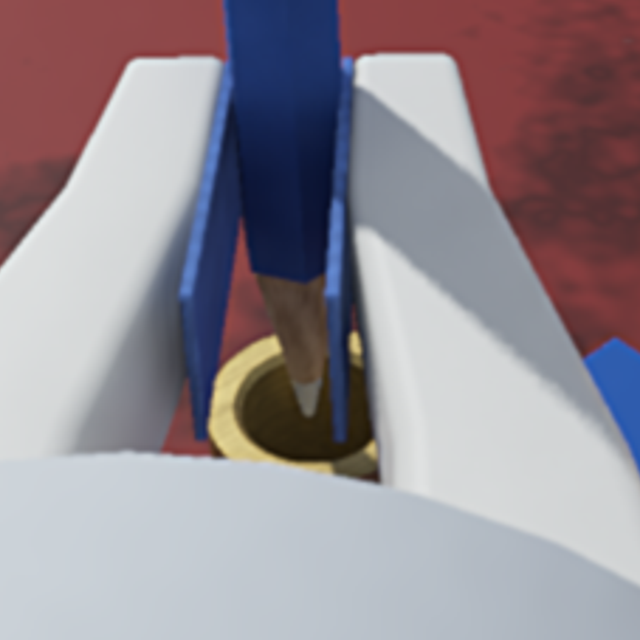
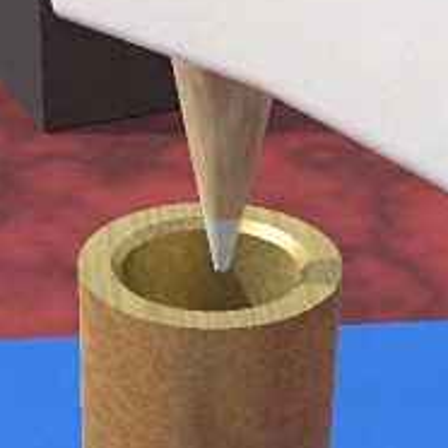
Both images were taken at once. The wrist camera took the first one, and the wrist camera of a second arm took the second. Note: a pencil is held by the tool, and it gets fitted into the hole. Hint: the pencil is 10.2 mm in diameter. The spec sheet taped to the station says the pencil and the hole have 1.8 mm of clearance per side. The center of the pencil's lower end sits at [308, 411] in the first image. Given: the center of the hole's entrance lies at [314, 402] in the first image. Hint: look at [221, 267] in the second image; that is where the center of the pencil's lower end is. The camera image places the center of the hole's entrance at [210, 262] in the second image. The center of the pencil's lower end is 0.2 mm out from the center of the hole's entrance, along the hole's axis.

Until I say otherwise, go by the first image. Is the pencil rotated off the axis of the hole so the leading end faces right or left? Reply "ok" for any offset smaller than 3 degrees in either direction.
ok
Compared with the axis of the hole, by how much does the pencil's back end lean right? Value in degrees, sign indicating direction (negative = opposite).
-0.2
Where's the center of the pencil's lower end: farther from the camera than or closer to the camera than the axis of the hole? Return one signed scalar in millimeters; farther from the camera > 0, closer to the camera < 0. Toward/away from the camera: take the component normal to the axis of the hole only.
-1
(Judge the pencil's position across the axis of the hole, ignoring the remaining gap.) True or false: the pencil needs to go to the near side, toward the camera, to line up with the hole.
False
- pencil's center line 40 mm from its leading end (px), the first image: [282, 40]
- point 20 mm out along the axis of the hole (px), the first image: [303, 229]
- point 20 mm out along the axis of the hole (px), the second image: [216, 9]
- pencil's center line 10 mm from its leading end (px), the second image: [224, 146]
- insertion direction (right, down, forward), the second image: [0.00, 0.80, 0.60]
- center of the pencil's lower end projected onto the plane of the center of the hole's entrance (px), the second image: [221, 269]
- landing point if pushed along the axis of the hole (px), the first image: [308, 413]
